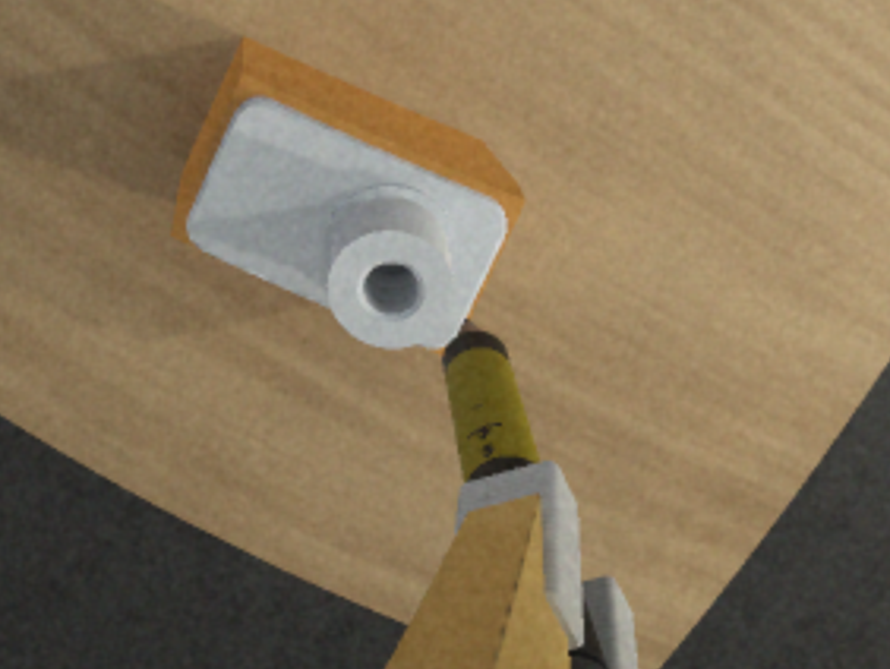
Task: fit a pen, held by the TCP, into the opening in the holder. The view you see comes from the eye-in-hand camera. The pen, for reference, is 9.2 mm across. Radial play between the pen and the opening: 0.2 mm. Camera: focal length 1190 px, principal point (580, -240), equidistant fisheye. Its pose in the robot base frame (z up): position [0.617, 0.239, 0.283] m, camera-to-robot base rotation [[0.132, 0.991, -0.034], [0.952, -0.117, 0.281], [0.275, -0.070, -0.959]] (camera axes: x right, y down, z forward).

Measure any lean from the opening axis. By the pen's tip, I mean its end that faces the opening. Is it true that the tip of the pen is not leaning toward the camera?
No

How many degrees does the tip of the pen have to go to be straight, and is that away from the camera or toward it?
5.2°, away from the camera

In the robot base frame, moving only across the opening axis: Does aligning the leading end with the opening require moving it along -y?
yes

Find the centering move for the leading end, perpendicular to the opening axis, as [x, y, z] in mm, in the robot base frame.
[2.3, -11.6, -1.2]

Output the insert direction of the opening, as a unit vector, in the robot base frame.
[0.07, 0.11, -0.99]

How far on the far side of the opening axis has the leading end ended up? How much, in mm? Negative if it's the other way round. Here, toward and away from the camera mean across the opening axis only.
-3.2

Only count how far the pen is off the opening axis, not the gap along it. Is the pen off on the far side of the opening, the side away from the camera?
No

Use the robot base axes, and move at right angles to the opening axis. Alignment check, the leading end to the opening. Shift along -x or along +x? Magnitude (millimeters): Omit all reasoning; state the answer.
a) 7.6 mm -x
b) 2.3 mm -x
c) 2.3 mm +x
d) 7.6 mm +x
c
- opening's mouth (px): (391, 290)
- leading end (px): (466, 321)
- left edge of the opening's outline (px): (363, 292)
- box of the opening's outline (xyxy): [363, 264, 419, 316]
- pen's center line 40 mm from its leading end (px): (498, 455)
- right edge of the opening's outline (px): (419, 288)
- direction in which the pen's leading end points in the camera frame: [-0.18, 0.04, 0.98]
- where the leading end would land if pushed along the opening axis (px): (456, 268)
